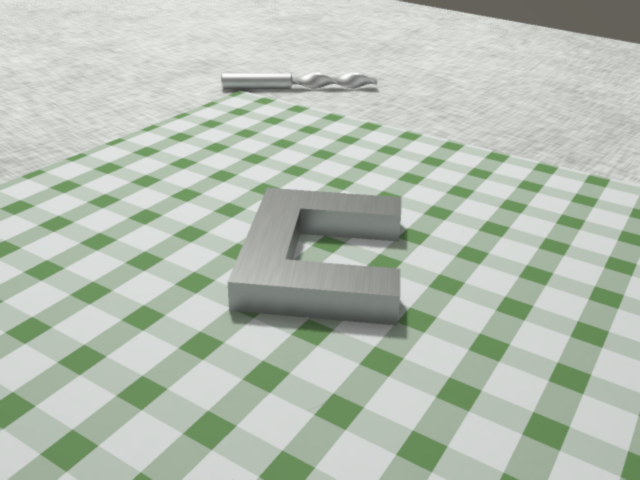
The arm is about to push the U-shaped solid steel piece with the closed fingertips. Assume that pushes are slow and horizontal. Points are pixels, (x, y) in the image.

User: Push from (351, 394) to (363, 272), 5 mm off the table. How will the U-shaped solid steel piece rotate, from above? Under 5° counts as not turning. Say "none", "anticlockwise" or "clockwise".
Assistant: anticlockwise
